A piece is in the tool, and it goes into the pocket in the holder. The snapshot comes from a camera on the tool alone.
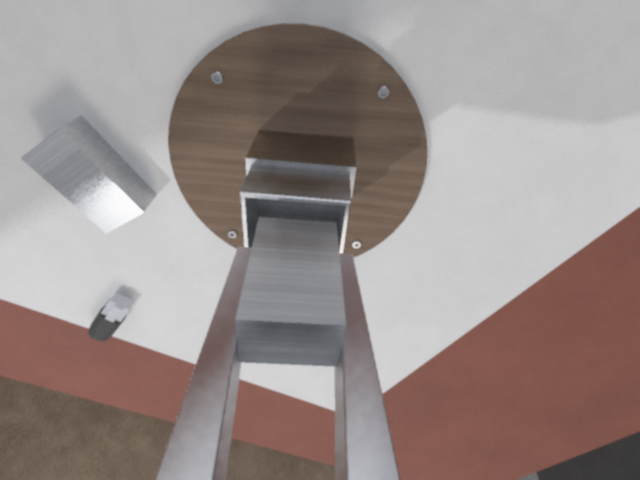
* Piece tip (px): [296, 239]
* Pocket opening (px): [294, 230]
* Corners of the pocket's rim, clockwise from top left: [244, 197], [346, 205], [338, 260], [248, 253]
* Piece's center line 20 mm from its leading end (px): [293, 280]
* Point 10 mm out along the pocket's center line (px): [291, 250]
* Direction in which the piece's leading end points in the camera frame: [-0.01, -0.59, 0.80]
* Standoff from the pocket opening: 2 mm
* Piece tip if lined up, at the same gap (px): [293, 234]
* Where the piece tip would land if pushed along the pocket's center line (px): [297, 236]
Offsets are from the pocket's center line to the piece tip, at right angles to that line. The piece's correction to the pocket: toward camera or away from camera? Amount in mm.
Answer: Toward camera, 2 mm.
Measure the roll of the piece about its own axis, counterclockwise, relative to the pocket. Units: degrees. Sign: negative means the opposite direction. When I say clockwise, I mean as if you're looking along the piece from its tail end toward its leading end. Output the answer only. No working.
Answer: -1
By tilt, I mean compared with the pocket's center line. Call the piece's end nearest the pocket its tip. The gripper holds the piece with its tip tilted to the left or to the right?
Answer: The tip is tilted to the left.
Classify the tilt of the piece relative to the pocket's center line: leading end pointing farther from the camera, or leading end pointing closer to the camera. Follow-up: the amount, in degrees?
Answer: 3° farther
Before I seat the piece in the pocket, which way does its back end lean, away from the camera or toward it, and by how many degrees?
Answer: Toward the camera, by 3 degrees.
